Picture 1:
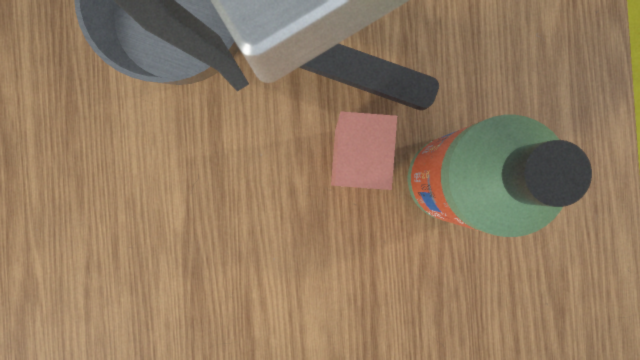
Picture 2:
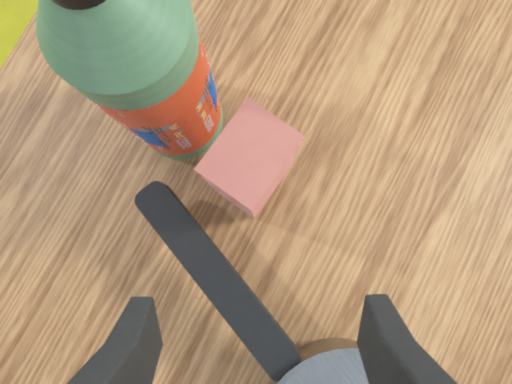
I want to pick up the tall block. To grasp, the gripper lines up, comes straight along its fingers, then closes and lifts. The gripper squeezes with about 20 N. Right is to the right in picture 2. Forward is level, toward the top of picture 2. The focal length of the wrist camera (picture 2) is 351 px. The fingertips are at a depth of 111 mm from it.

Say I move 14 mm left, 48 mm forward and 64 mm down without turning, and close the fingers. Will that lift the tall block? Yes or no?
No
